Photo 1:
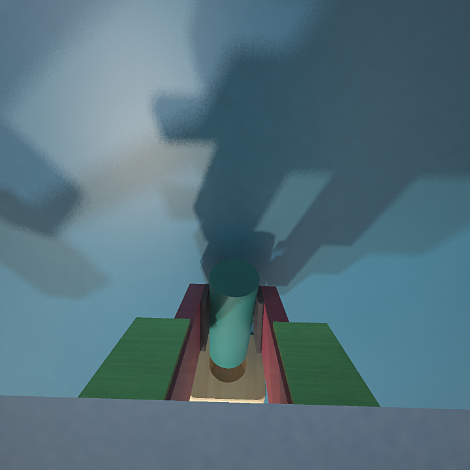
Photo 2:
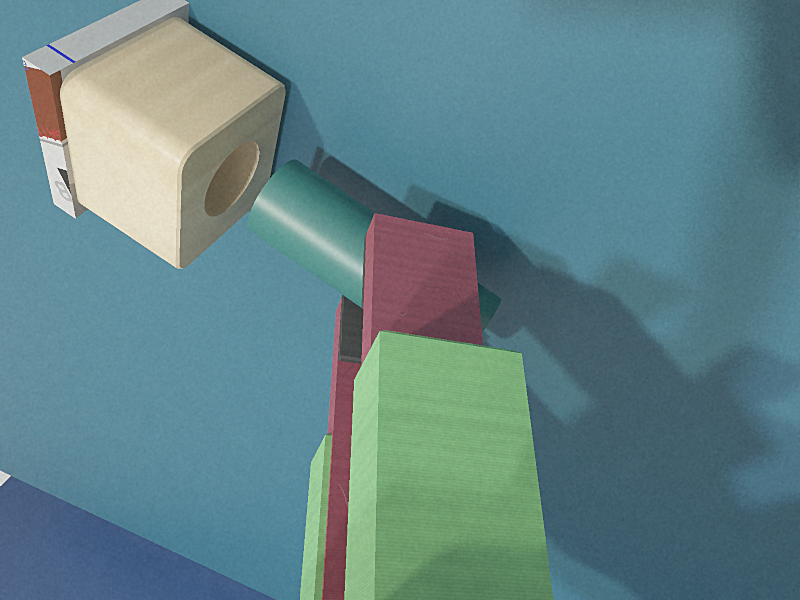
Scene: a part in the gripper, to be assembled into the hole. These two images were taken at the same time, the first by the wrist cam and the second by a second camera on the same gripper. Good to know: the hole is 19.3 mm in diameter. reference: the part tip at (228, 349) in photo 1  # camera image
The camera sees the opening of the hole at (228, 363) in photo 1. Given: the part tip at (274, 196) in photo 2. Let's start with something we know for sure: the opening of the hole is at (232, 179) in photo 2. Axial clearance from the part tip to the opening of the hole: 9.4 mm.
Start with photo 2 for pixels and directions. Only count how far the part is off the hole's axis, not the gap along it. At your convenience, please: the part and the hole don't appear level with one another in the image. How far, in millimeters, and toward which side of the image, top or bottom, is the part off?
Toward the top, 2 mm
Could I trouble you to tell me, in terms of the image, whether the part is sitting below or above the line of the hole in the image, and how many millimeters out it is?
Above, 2 mm
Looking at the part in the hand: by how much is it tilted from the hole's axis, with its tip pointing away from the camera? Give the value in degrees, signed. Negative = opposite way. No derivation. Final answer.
-1
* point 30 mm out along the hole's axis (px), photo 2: (344, 252)
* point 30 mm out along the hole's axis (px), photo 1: (229, 331)
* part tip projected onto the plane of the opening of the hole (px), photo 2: (239, 173)
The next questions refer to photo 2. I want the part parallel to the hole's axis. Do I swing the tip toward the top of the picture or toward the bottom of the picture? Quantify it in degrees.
1° down
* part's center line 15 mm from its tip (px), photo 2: (329, 233)
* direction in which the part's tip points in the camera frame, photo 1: [-0.06, 0.76, 0.64]
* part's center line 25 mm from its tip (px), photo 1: (230, 321)
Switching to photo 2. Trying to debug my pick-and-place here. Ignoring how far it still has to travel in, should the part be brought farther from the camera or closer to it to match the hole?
Closer
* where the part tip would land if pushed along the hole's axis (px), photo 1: (227, 358)
